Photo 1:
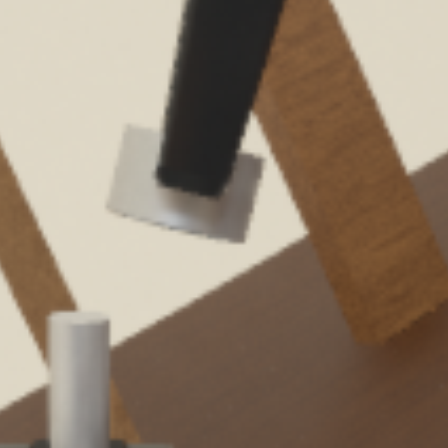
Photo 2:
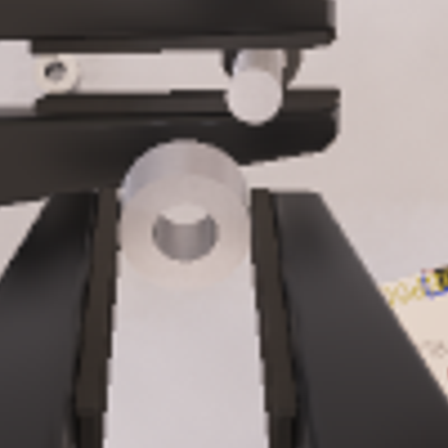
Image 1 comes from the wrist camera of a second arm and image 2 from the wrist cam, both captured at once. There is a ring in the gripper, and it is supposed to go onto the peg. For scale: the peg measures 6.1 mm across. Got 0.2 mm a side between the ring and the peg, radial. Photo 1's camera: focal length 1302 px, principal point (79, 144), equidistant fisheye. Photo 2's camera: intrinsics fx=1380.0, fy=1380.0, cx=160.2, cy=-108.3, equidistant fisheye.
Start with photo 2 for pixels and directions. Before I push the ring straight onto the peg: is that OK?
Not yet. Tilt the ring's back end 4.6° left and 13.4° toward the top of the picture, pivoting on its leading end. Move the ring 6.9 mm right and 9.2 mm toward the top of the picture. Then push it straight on.
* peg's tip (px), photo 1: (79, 316)
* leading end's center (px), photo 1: (175, 226)
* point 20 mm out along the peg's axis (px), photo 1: (79, 112)
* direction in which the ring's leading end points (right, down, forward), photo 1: [-0.24, 0.97, 0.01]
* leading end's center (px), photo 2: (185, 196)
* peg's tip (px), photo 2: (254, 96)
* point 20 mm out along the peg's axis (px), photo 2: (248, 130)
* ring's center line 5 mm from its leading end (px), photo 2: (185, 219)
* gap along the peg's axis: 10.0 mm
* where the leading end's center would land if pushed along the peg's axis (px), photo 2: (192, 176)
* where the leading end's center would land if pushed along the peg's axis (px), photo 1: (173, 333)

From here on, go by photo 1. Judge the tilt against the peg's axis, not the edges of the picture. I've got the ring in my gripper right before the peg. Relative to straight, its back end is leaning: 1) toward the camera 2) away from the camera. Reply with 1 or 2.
2
